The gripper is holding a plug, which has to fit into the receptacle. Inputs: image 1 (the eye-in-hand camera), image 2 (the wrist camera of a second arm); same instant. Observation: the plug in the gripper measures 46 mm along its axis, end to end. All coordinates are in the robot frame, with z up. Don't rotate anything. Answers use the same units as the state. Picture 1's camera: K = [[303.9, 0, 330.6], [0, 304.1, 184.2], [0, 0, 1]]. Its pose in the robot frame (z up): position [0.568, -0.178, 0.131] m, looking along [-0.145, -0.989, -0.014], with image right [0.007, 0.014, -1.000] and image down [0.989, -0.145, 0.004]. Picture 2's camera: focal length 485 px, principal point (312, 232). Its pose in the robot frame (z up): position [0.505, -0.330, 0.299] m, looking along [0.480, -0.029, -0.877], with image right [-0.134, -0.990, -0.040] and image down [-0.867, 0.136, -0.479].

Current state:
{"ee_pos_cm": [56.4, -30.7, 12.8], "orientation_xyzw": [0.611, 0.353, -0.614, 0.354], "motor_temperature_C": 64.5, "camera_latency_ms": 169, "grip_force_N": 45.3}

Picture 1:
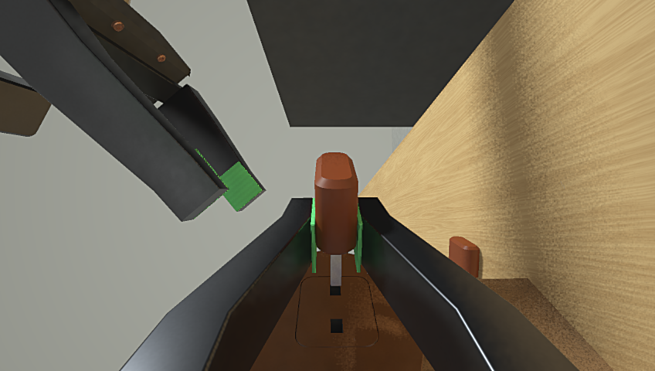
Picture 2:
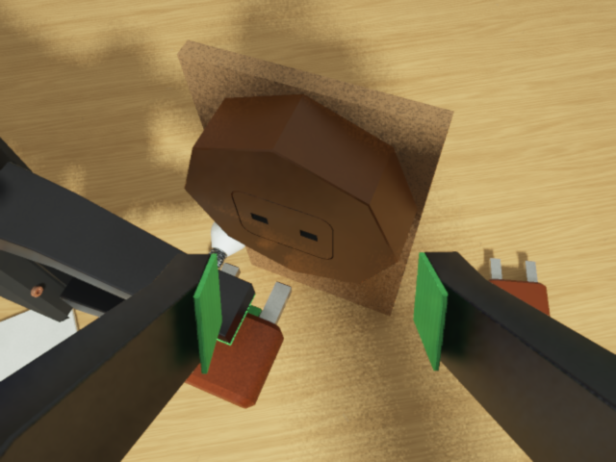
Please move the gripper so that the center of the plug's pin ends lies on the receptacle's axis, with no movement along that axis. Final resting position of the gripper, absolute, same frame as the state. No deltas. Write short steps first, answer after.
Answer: Now at [56.4, -30.7, 12.8]
Move by [0.0, 0.0, -0.1]
x: 56.4 + 0.0 = 56.4
y: -30.7 + 0.0 = -30.7
z: 12.8 - 0.1 = 12.7
Answer: [56.4, -30.7, 12.7]
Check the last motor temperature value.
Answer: 64.5 C
